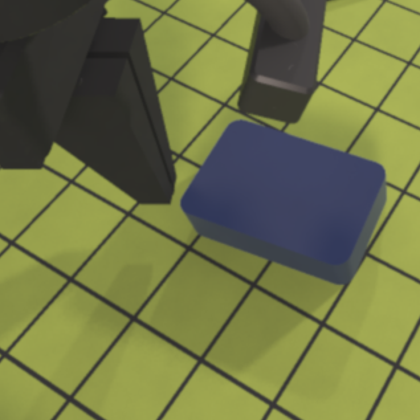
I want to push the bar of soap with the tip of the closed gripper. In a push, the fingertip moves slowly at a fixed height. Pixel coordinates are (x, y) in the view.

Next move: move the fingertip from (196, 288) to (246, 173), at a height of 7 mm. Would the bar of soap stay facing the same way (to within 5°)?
No.
